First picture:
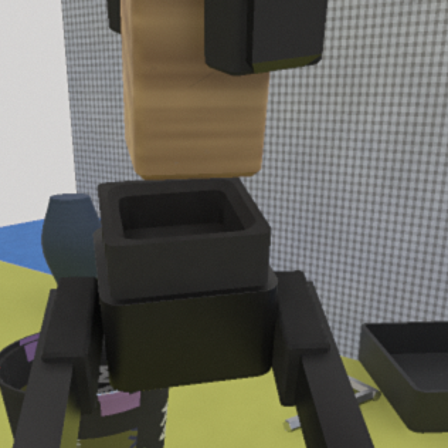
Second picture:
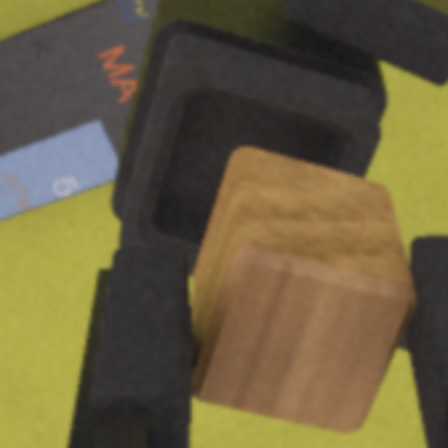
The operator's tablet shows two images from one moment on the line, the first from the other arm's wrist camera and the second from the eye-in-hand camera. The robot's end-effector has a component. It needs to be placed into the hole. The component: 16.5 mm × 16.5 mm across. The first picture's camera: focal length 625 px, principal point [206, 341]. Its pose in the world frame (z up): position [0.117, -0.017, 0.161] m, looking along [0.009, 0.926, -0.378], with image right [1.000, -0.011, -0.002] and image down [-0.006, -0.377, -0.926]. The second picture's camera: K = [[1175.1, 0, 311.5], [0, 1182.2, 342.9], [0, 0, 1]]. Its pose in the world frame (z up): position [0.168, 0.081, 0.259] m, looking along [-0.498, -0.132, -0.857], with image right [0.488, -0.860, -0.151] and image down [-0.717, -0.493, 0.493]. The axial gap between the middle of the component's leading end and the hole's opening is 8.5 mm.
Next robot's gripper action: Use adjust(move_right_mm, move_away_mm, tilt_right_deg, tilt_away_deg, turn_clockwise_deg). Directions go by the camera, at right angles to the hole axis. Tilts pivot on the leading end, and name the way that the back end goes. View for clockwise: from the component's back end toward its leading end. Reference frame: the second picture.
adjust(-4.3, -0.3, -1, 2, 0)
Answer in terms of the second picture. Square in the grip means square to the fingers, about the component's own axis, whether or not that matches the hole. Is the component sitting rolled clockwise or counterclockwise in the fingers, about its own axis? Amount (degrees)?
Clockwise, 19.4 deg
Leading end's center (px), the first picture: [189, 159]
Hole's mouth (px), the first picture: [178, 205]
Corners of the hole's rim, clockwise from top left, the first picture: [115, 188], [222, 180], [248, 225], [125, 236]
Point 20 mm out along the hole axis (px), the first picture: [174, 62]
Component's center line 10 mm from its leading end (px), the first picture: [191, 82]
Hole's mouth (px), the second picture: [246, 190]
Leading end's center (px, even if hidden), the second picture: [290, 232]
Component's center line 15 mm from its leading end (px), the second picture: [298, 312]
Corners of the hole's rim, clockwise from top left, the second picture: [189, 94], [351, 141], [298, 276], [146, 237]
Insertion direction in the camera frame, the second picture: [-0.05, -0.59, 0.80]
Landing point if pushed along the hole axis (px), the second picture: [287, 191]
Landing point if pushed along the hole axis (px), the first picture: [190, 216]
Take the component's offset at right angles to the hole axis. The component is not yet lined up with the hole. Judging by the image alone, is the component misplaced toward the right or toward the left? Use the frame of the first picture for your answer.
Toward the right
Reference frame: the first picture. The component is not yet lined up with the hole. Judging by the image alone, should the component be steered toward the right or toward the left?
Toward the left
